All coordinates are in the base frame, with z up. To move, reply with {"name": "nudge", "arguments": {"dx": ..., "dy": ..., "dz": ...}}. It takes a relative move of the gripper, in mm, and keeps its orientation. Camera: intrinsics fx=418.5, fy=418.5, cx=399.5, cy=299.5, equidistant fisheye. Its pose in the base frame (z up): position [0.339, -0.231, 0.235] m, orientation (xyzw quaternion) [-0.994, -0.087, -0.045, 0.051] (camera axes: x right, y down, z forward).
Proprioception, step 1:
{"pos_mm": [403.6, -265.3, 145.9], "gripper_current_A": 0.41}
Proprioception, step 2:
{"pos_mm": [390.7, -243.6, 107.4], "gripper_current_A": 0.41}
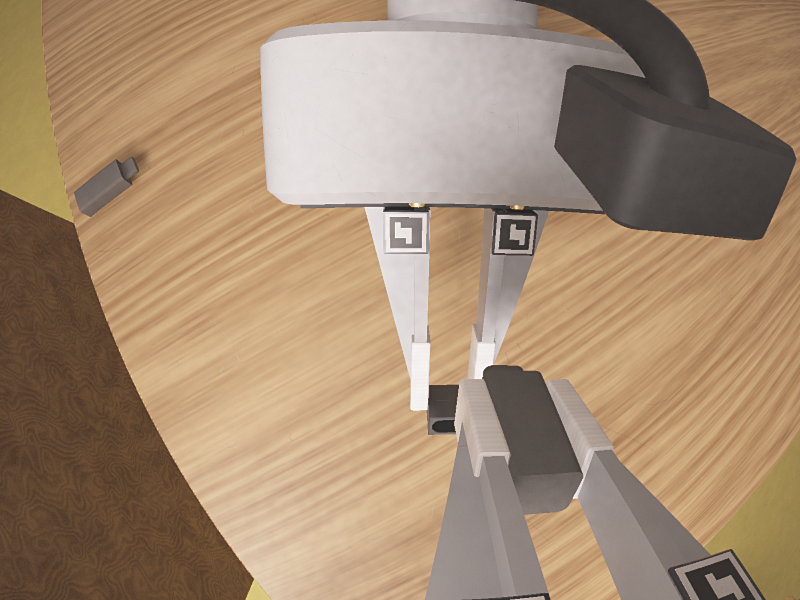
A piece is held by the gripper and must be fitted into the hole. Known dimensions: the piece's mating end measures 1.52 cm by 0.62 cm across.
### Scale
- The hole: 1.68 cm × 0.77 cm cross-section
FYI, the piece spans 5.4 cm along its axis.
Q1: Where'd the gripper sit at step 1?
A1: [403.6, -265.3, 145.9]
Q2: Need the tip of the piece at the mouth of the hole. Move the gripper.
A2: {"name": "nudge", "arguments": {"dx": -4.6, "dy": -29.1, "dz": -42.3}}
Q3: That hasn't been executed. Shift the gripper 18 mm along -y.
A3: {"name": "nudge", "arguments": {"dx": 0.0, "dy": -18.0, "dz": 0.0}}
